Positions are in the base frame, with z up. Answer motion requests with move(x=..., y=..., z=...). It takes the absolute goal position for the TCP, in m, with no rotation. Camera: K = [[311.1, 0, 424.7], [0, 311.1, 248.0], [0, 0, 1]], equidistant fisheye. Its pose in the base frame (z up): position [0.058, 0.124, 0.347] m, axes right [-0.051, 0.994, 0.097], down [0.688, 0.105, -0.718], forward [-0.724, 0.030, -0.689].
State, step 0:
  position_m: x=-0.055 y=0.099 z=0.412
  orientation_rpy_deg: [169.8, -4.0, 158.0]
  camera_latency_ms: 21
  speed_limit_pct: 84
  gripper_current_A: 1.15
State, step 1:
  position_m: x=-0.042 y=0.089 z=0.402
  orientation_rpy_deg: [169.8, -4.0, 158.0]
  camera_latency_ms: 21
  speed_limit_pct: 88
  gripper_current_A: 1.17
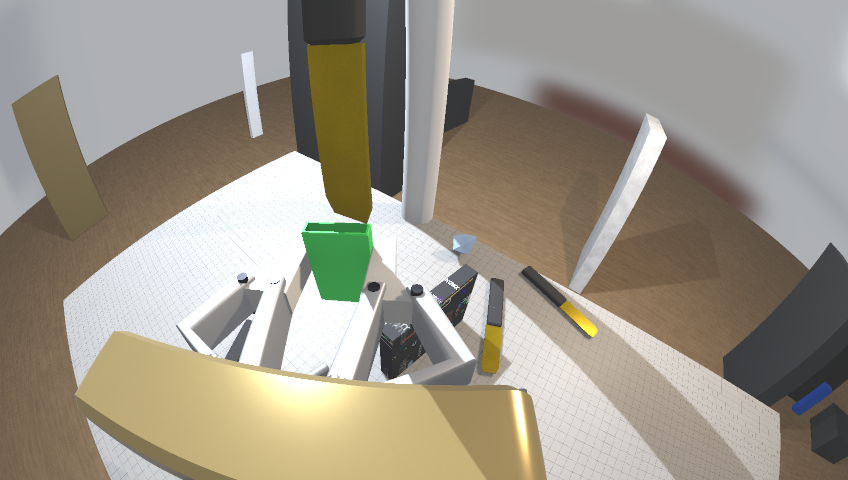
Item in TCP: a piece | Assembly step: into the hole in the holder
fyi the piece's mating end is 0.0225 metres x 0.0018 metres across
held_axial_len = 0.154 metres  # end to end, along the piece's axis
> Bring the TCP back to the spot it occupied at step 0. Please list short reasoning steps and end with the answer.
Now at x=-0.042 y=0.089 z=0.402
Move by x=-0.013 y=0.010 z=0.010
x: -0.042 - 0.013 = -0.055
y: 0.089 + 0.010 = 0.099
z: 0.402 + 0.010 = 0.412
Answer: move(x=-0.055, y=0.099, z=0.412)
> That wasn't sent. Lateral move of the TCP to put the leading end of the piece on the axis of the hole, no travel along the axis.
move(x=-0.035, y=0.084, z=0.402)
